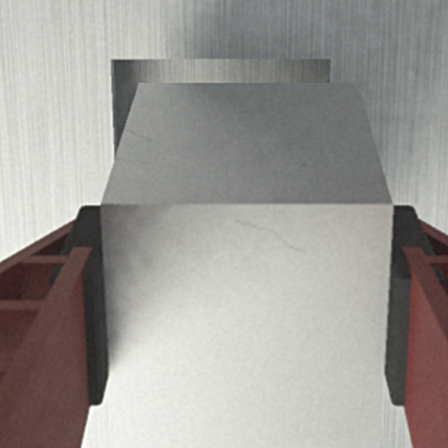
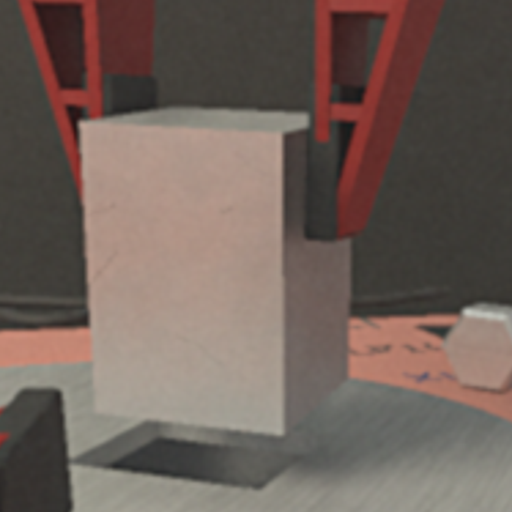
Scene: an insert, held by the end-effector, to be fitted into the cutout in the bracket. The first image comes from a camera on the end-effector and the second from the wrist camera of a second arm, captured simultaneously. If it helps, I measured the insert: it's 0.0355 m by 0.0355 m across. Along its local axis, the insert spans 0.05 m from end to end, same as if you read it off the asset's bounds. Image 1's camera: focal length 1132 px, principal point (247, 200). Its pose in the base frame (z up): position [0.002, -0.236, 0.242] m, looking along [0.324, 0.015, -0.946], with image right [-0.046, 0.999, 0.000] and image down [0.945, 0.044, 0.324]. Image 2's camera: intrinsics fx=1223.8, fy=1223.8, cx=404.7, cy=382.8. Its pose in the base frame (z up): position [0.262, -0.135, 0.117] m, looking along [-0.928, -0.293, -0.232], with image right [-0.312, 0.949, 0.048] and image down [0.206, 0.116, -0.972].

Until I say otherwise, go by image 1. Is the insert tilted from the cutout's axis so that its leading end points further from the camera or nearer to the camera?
nearer
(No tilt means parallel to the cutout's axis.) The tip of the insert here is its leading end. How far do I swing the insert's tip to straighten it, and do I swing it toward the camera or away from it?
4°, away from the camera
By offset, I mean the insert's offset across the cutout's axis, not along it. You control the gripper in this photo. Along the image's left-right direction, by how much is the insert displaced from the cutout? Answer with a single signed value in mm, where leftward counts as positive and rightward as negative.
-4.8 mm
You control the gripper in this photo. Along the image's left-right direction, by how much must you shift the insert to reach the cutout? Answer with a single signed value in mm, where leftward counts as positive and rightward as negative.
+4.8 mm
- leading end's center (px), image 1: (248, 184)
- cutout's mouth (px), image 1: (221, 164)
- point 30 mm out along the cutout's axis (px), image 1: (216, 222)
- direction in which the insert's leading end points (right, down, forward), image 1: [0.01, -0.39, 0.92]
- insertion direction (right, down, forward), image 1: [0.00, -0.32, 0.95]
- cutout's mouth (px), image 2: (204, 448)
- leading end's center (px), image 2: (228, 394)
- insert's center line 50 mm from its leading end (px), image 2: (223, 121)
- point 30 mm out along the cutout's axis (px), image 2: (206, 291)
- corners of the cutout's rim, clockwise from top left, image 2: (62, 463), (158, 413), (331, 435), (259, 490)
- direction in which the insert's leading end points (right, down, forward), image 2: [-0.02, 0.96, 0.29]
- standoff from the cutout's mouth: 11.0 mm
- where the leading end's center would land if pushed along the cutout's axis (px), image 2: (227, 451)
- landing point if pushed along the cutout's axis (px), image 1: (248, 165)
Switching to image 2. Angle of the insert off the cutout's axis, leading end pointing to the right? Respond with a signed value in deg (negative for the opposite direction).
2
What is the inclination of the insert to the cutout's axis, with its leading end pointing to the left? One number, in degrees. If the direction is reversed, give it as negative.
-2
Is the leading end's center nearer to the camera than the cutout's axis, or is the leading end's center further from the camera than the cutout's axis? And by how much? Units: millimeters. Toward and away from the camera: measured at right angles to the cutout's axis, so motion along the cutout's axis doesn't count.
nearer, 2.1 mm
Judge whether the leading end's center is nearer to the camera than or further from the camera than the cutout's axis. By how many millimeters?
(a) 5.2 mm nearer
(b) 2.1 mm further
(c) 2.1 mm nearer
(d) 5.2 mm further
c
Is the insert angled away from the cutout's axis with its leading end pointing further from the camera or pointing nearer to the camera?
further
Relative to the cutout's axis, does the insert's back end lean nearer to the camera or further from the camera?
nearer
